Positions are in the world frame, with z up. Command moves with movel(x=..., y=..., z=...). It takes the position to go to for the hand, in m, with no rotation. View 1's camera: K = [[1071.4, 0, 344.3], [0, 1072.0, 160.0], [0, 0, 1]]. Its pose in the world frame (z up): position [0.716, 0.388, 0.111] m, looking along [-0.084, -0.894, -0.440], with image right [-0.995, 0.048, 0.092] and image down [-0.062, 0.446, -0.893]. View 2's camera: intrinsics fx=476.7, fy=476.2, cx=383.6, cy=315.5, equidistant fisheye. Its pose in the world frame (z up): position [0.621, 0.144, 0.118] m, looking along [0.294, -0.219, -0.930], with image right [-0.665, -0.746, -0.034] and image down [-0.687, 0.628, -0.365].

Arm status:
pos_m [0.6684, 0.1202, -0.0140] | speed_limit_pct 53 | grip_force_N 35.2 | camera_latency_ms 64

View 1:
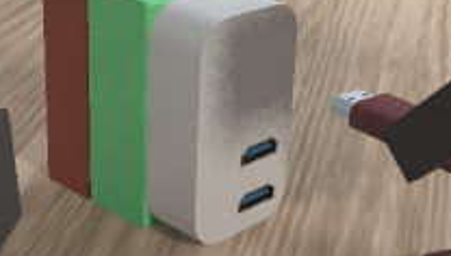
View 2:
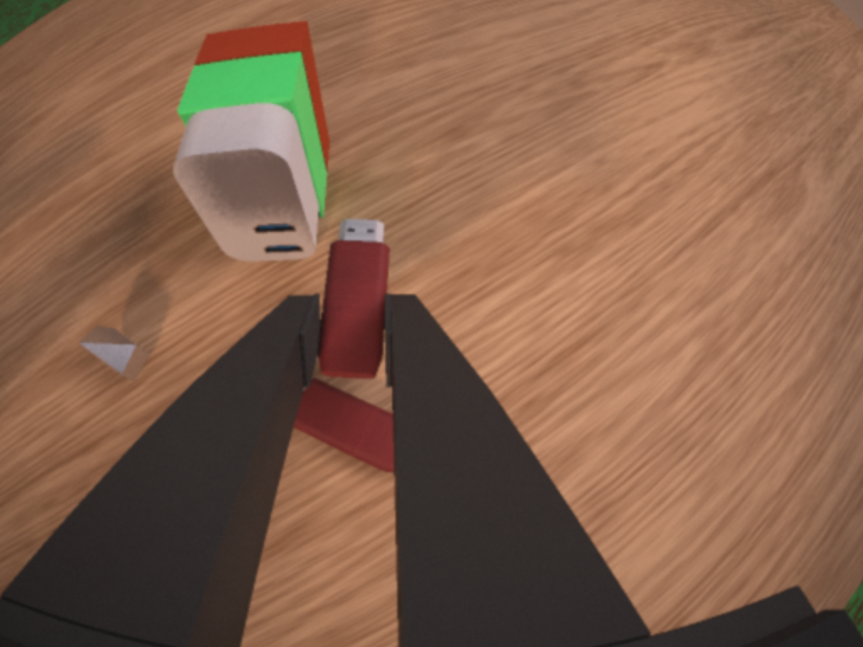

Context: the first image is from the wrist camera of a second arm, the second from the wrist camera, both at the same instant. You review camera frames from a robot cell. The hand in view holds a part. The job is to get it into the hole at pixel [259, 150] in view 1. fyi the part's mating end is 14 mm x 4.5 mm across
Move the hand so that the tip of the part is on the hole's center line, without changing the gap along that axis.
movel(x=0.6895, y=0.1441, z=-0.0224)
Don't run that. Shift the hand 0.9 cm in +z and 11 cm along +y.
movel(x=0.6684, y=0.2302, z=-0.0050)
